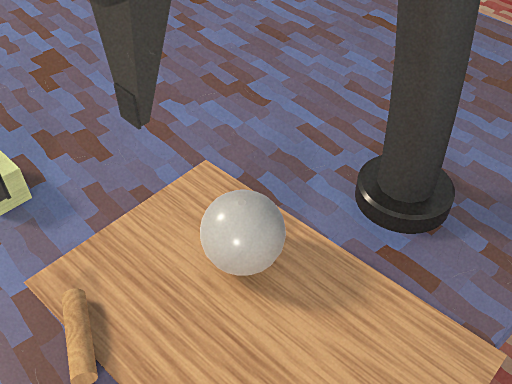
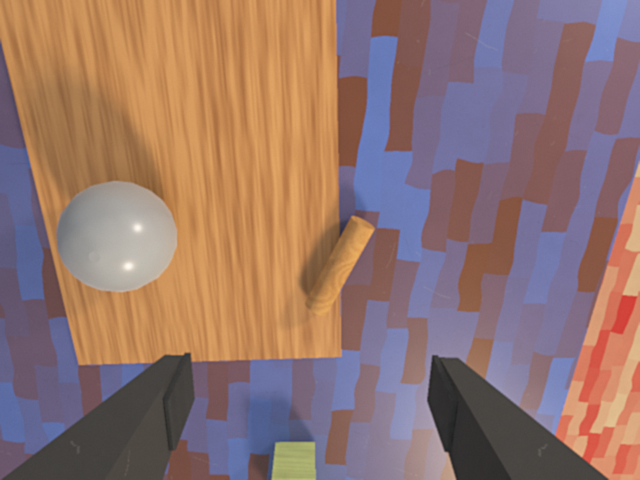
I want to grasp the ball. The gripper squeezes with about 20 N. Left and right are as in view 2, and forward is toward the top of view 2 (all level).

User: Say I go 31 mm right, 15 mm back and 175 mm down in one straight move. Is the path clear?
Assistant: Yes.
